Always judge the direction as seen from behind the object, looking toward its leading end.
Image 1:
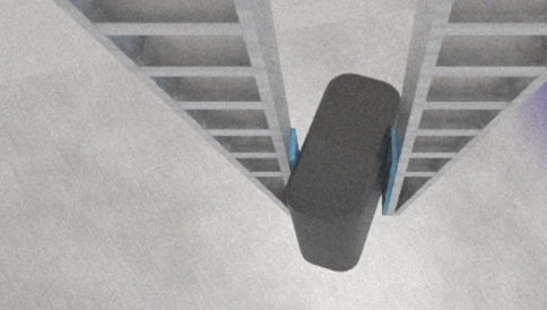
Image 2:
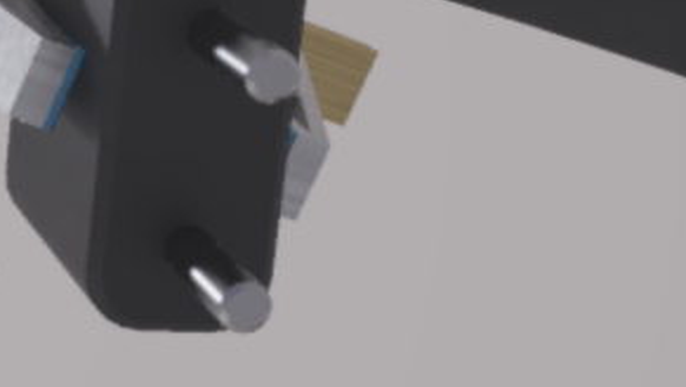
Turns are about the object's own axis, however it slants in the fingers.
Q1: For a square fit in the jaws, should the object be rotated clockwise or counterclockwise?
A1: Counterclockwise
